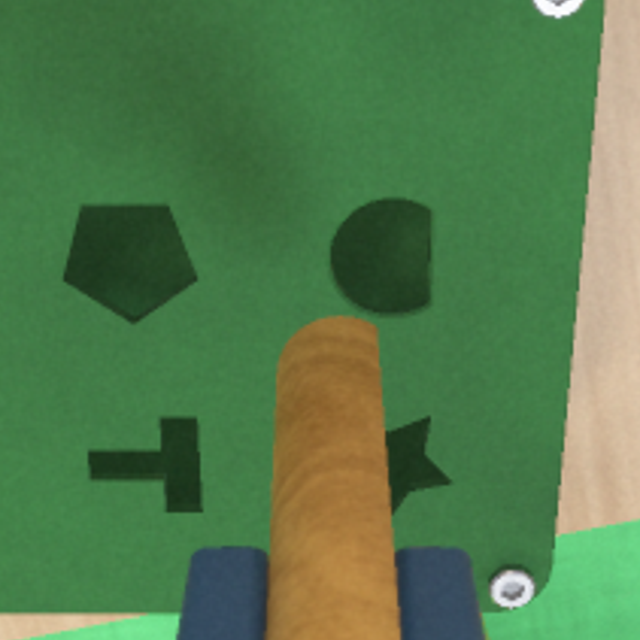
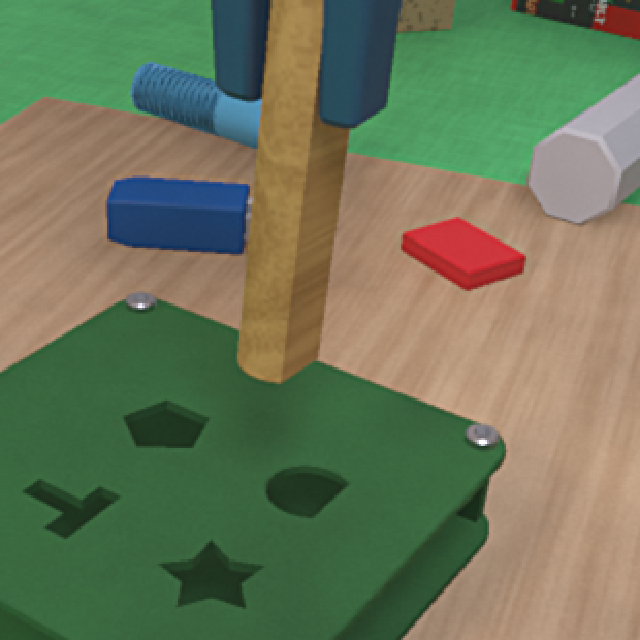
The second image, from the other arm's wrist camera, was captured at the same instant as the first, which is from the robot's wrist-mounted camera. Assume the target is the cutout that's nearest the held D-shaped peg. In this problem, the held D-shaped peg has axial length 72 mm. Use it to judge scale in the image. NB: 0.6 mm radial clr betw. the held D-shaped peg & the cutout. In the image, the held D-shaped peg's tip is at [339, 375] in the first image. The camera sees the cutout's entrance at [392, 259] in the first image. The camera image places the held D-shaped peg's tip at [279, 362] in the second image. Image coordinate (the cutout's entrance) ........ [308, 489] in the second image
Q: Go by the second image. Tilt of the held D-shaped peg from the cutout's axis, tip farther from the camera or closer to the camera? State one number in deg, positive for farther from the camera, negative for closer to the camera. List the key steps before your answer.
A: Tip at [279, 362]
50 mm back along its center line: [316, 49]
If it were straight, that would be at [301, 54]
The difference has a component of 7.1 px farther from the camera
At about 2.34 px/mm, that's 7.1 / 2.34 = 3.0 mm
Its rear end leans asin(3.0 / 50) = 3° that way, so its tip points closer to the camera
Answer: -3
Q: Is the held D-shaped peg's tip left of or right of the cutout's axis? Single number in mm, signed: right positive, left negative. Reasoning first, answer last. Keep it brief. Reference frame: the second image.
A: Tip at [279, 362], cutout at [308, 489]
Gap along the axis ≈ 24.6 mm
Pushed straight in, it lands at [271, 481]
Its miss has a component of 38.3 px left
Scale that way ≈ 5.7 px/mm
Offset = 38.3 / 5.7 = 6.7 mm
Answer: -6.7
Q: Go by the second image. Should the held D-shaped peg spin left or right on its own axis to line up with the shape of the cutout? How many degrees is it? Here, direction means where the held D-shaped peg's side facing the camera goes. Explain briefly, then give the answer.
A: Across its tip, its midline runs from [252, 351] to [307, 373]
Matched to the cutout, that would run from [252, 351] to [307, 373]
So it's rolled about 0°
Answer: 0 deg
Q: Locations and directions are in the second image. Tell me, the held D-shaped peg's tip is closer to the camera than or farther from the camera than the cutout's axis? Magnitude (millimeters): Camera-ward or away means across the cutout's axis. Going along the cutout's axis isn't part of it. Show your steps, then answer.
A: The second image: tip at [279, 362], cutout at [308, 489]
The first image: tip at [339, 375], cutout at [392, 259]
Let g be the gap along the axis, d the offset away from the second image's camera, and s the offset to the right in the second image
s ≈ -6.7 mm
In the second image it looks 20.3 mm out along the axis: 0.8 g + 0.61 d + 0.01 s = 20.3
In the first image it looks 12.0 mm out along the axis: 0.43 g - 0.82 d - 0.39 s = 12.0
Solving: g = 24.4 mm, d = 1.4 mm
Answer: Farther, 1.4 mm
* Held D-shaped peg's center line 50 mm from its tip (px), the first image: [347, 620]
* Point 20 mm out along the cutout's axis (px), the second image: [318, 393]
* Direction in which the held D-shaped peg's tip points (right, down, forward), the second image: [-0.07, 0.82, 0.57]
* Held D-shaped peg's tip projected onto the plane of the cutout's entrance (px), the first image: [338, 276]
